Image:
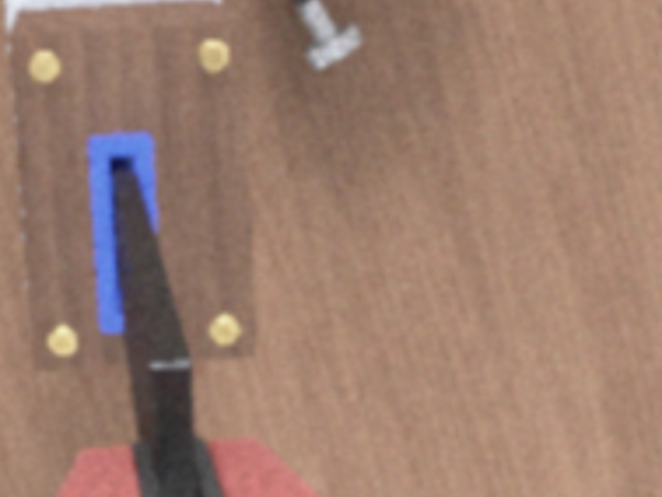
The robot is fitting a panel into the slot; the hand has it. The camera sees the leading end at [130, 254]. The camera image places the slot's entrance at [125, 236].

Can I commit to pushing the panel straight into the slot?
Yes. It's lined up and straight, so push it straight in.

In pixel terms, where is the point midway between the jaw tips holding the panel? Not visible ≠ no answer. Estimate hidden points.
[169, 460]

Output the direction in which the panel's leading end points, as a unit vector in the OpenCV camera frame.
[-0.03, -0.23, 0.97]

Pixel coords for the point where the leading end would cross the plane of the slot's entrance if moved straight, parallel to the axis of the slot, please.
[126, 235]
